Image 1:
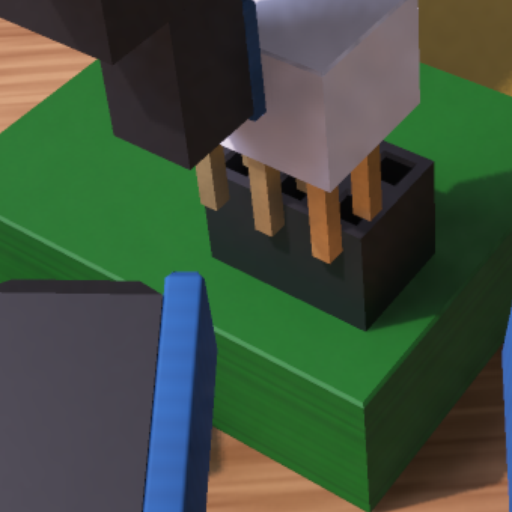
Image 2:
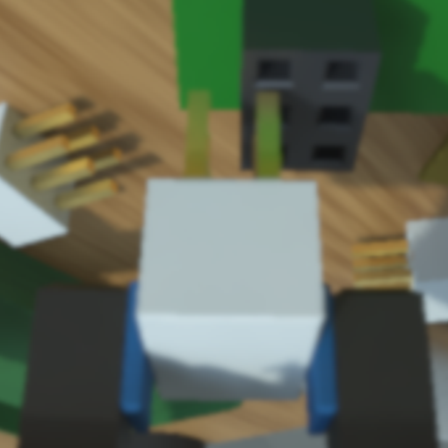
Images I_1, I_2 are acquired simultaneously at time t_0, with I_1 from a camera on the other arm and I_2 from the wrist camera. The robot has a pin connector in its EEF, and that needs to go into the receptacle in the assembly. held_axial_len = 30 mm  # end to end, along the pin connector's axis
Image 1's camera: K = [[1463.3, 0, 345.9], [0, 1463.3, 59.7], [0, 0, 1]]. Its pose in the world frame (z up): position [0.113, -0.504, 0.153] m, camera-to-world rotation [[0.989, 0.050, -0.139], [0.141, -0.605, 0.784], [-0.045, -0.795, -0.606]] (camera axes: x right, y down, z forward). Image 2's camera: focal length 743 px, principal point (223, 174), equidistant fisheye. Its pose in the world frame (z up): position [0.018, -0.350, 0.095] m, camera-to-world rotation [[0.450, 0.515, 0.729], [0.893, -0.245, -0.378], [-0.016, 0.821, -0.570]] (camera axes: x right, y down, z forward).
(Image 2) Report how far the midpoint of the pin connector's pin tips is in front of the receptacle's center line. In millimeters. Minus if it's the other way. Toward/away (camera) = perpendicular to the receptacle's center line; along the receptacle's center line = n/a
-2
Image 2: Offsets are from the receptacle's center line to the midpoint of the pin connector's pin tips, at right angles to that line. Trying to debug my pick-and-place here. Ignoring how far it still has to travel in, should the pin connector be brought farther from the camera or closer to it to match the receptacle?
Closer
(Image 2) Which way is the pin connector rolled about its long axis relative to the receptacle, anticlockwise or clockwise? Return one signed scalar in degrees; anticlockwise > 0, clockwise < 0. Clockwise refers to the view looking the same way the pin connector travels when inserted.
0
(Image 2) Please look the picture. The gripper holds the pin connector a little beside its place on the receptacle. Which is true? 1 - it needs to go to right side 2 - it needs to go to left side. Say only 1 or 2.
1
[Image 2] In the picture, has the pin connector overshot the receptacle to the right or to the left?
It has overshot to the left.
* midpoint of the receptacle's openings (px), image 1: (316, 163)
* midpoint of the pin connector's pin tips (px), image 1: (290, 206)
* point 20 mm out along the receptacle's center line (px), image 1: (306, 30)
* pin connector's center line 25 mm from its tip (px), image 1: (274, 31)
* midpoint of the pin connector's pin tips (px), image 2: (232, 139)
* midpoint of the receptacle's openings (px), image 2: (304, 117)
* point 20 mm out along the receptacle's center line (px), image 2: (312, 259)
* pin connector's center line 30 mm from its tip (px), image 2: (229, 366)
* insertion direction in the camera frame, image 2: [0.02, -0.82, 0.57]
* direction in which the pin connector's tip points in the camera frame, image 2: [0.02, -0.82, 0.57]
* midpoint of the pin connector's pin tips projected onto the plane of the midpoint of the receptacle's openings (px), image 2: (232, 130)
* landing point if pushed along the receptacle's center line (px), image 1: (291, 215)
